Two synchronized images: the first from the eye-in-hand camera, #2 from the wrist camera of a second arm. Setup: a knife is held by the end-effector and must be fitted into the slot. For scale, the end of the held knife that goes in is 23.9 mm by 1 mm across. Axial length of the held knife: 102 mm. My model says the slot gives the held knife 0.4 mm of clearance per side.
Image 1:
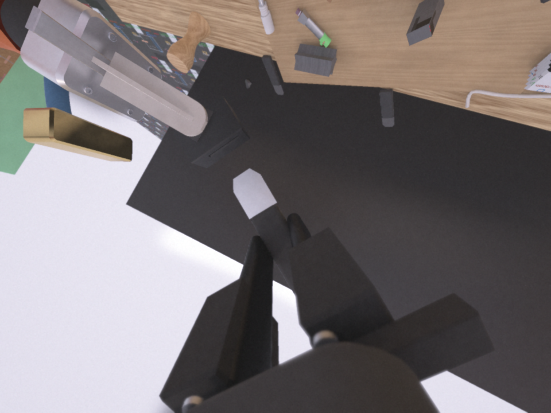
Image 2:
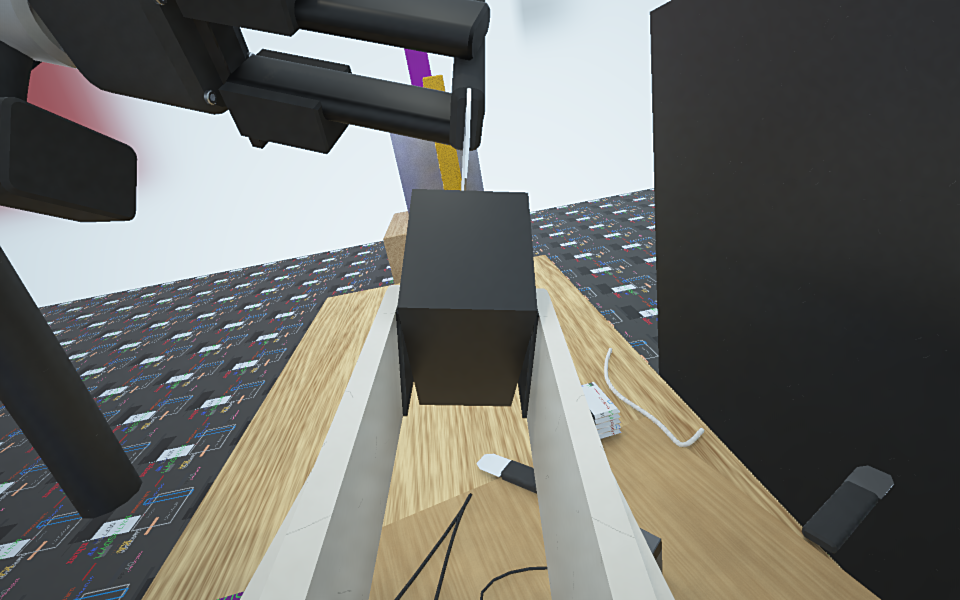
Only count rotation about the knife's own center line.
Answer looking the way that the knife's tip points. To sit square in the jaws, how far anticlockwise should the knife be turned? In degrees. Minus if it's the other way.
-3.0
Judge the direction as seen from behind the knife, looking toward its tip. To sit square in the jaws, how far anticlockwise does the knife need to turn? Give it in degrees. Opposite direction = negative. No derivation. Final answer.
-3.0
